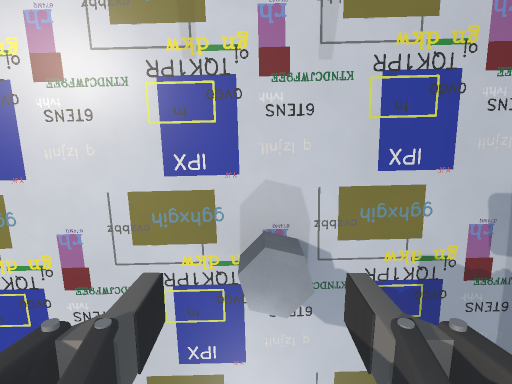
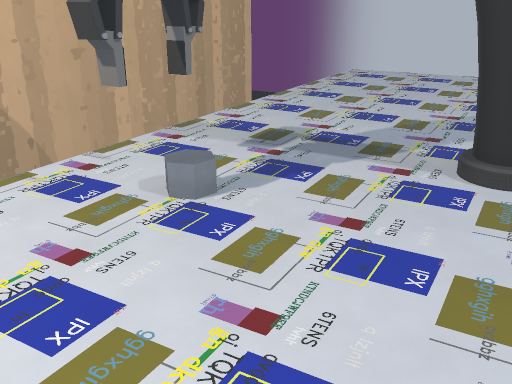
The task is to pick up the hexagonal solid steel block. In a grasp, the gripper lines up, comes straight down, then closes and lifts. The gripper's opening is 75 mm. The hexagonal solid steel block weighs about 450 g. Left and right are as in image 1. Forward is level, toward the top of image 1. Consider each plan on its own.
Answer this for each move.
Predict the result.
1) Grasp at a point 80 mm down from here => A finger catches its edge, and pushes it aside.
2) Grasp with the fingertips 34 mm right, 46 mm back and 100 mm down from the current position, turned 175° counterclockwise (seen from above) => A finger hits the hexagonal solid steel block on the way in.
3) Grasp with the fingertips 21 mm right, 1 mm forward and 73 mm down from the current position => A finger catches its edge, and pushes it aside.
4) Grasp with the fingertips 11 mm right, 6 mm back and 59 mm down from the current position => The fingers miss it, and close on air.
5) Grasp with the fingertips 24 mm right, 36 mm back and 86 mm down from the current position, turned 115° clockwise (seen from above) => It's held firmly, and lifts cleanly.
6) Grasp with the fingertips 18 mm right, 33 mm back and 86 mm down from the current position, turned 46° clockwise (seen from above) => It's held firmly, and lifts cleanly.
